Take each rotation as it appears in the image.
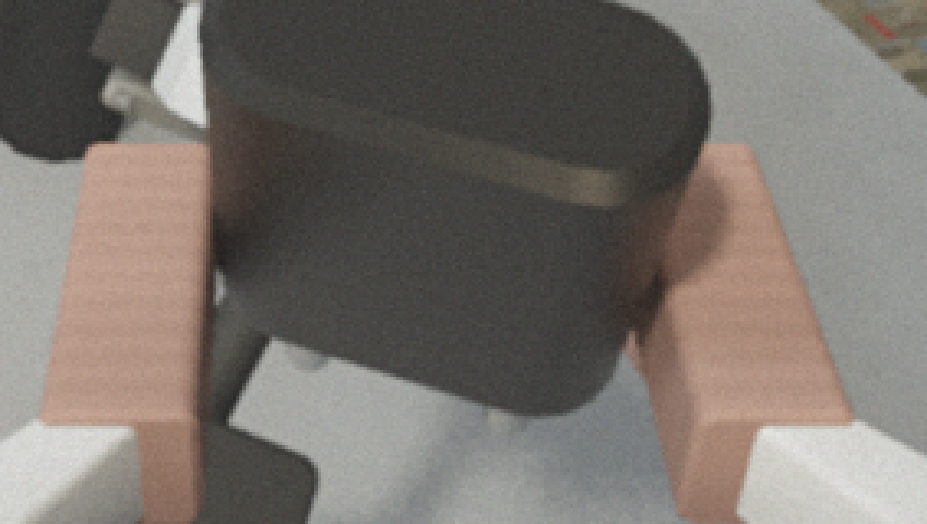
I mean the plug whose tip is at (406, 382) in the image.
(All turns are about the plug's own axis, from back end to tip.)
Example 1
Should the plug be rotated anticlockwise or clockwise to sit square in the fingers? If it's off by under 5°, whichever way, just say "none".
Anticlockwise
